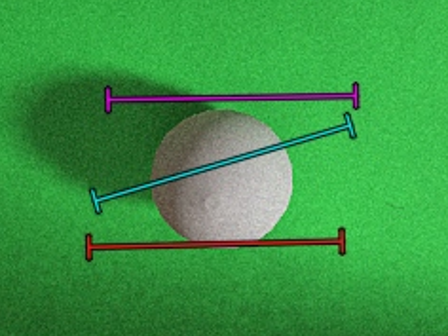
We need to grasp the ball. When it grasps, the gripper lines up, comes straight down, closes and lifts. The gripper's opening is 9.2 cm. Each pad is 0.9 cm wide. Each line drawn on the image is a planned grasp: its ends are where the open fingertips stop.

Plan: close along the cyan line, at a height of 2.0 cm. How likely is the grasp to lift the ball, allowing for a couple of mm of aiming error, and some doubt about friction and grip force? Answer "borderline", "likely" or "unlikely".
likely
